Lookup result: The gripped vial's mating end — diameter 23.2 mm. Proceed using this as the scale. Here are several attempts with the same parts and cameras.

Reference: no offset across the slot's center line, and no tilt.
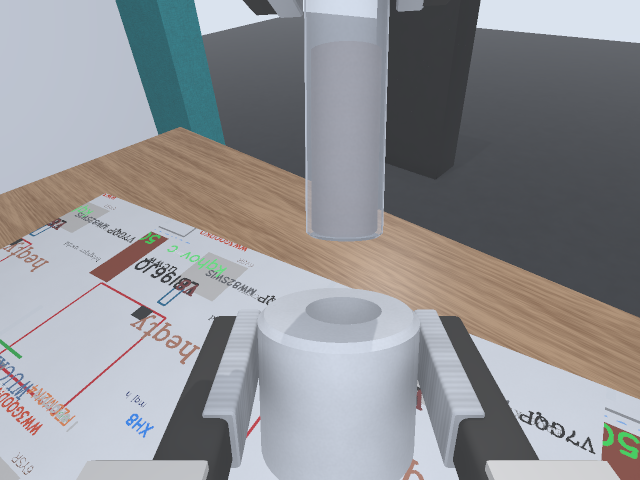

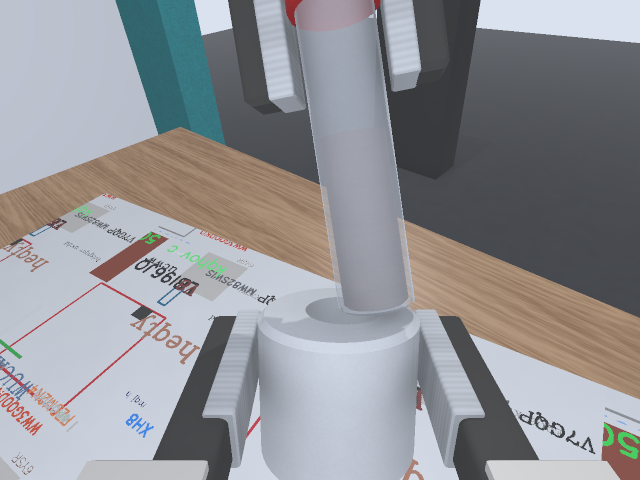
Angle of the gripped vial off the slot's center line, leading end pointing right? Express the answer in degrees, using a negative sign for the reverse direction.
+9
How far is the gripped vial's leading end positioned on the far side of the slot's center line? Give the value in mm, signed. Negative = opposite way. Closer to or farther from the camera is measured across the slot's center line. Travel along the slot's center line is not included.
-1.3
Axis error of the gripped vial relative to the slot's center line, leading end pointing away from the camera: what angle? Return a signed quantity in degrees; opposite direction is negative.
-5
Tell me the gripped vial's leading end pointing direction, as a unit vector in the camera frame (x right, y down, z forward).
[0.15, 0.99, 0.08]

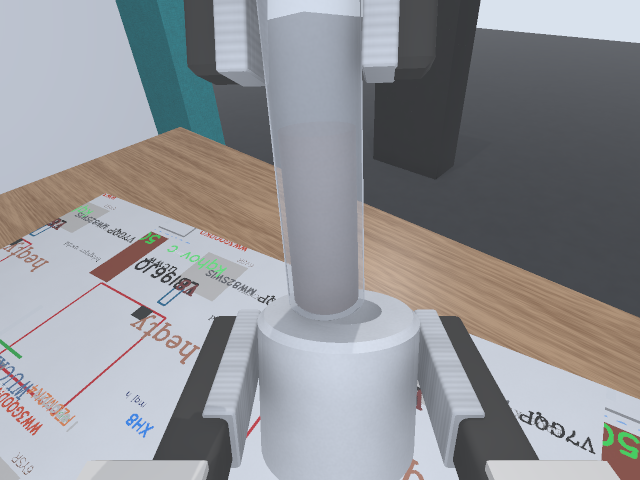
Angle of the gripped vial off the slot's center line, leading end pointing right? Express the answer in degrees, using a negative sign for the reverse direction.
+3
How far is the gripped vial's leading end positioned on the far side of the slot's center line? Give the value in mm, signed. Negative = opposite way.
-1.6
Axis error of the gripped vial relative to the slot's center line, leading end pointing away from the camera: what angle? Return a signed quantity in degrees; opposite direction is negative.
+15
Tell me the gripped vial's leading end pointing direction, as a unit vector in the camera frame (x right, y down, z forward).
[0.05, 0.90, 0.44]

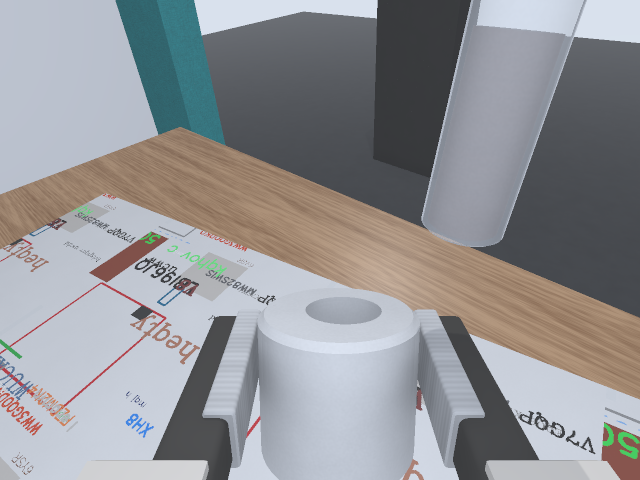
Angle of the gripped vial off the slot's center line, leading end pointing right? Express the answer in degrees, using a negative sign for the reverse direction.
-8
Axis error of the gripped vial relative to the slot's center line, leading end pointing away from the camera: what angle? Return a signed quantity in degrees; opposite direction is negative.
+18
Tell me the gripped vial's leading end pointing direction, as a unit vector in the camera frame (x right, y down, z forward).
[-0.08, 0.86, 0.50]

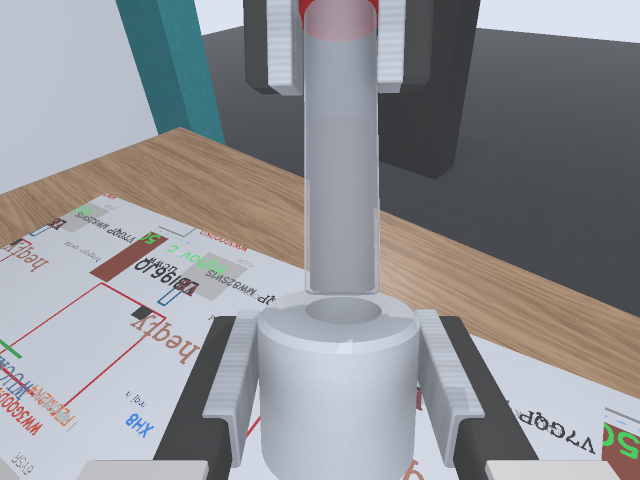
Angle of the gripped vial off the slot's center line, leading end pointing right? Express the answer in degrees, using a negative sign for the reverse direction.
+1
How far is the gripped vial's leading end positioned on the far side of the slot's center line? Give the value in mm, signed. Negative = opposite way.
-2.5
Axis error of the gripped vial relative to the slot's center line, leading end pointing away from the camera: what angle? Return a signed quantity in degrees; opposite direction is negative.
-15
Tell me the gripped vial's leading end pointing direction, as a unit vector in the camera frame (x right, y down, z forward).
[0.00, 1.00, -0.08]

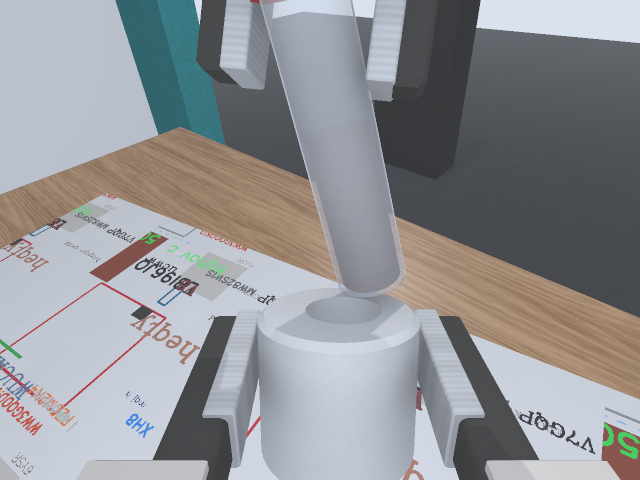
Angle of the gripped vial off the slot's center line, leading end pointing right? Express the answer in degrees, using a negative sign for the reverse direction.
+13
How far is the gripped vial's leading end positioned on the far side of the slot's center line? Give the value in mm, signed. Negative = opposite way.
+13.3
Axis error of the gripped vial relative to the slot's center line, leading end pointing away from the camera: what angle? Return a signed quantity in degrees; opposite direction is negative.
+14
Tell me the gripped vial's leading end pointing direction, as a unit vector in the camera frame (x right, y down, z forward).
[0.25, 0.89, 0.39]

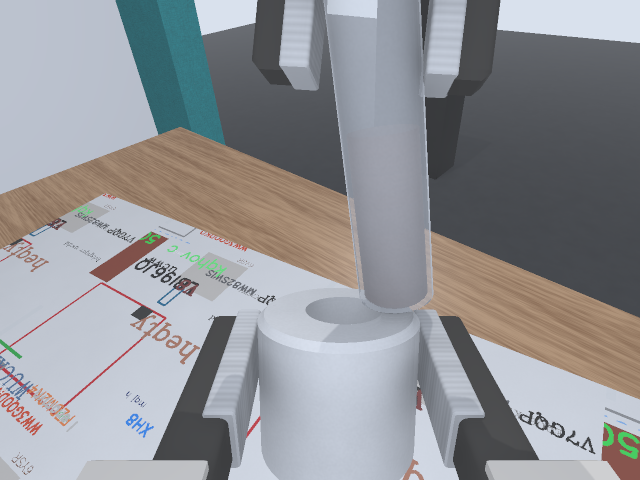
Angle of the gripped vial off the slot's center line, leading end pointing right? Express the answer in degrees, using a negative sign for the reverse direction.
+7
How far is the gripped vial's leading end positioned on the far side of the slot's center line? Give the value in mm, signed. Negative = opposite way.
+5.1
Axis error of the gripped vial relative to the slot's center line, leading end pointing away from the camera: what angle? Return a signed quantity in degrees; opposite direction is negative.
+12
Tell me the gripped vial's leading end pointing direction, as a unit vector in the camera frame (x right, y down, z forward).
[0.14, 0.92, 0.37]

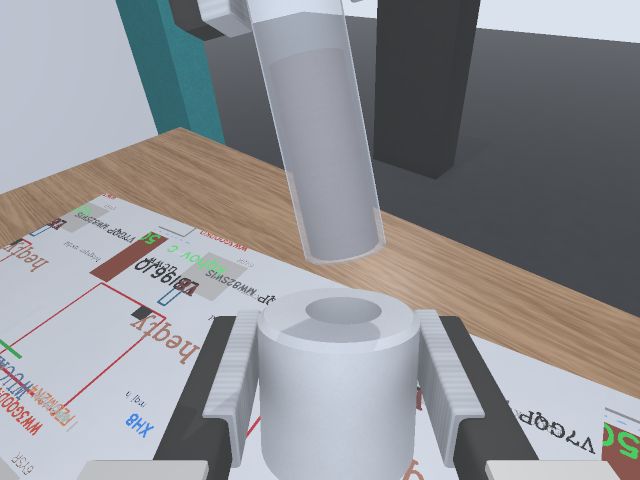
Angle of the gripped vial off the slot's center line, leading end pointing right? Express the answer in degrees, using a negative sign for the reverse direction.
+12
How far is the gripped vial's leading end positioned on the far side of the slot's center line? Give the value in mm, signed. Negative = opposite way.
-8.2
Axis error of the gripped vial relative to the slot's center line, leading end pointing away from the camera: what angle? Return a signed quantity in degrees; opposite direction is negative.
+3
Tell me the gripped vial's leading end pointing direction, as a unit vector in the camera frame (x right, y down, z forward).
[0.21, 0.95, 0.22]
